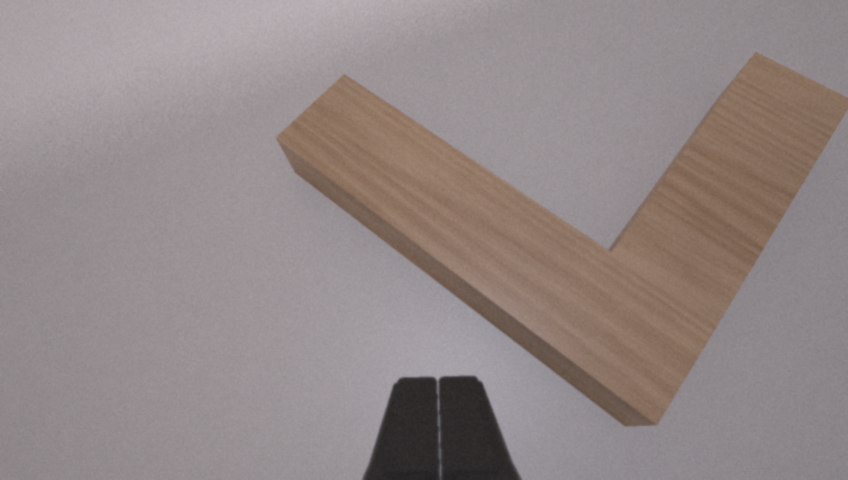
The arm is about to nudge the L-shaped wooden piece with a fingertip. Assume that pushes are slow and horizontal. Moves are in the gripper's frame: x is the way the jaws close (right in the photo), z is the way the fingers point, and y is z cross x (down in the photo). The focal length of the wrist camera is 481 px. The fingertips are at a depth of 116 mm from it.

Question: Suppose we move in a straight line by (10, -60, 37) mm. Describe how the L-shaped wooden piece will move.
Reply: It slides, and turns clockwise by about 30° (seen from above).
